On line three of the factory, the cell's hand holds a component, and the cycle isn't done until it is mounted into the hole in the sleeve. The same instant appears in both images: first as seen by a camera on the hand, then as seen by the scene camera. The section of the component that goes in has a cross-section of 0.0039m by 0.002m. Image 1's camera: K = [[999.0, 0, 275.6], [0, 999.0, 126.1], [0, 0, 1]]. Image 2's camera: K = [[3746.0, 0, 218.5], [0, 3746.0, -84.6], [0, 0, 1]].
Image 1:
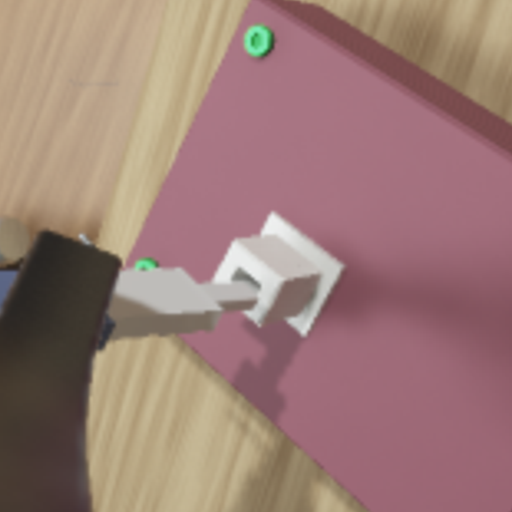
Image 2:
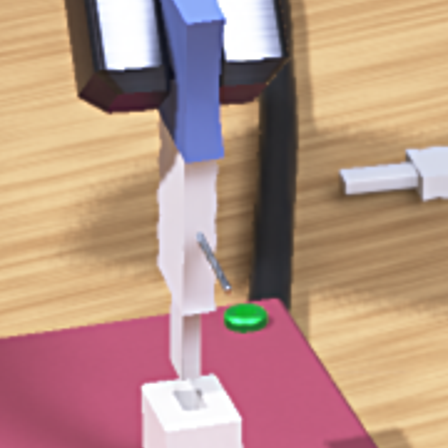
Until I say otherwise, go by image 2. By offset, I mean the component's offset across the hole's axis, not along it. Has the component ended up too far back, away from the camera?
Yes
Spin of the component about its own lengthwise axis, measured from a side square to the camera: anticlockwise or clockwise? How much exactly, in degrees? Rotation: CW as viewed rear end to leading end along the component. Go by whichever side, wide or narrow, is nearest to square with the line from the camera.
Hard to tell from this view: somewhere between 7.0° clockwise and 22.0° anticlockwise. A closer look or another angle would help.
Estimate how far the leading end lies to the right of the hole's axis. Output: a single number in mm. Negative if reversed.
-0.5
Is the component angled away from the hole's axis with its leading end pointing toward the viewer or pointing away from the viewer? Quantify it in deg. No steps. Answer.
Away, 8.1°
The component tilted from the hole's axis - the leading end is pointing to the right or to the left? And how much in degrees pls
Left, 2.0°
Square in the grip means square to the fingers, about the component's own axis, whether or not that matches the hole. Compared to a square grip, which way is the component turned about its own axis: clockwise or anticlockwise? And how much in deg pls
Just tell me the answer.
Anticlockwise, 0.7°
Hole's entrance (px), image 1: [245, 282]
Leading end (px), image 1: [247, 295]
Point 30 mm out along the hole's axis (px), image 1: [82, 316]
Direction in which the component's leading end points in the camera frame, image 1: [0.65, 0.09, 0.76]
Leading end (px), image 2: [185, 368]
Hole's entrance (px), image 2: [190, 399]
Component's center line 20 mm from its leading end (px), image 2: [187, 190]
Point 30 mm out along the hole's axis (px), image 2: [181, 108]
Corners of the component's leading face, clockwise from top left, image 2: [169, 358], [189, 355], [200, 378], [180, 381]
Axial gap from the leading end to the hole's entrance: 2.1 mm
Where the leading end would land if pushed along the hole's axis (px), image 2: [185, 388]
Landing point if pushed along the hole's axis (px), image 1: [257, 293]
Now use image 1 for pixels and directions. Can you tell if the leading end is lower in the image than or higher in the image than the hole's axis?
Lower
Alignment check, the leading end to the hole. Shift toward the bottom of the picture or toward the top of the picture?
Up
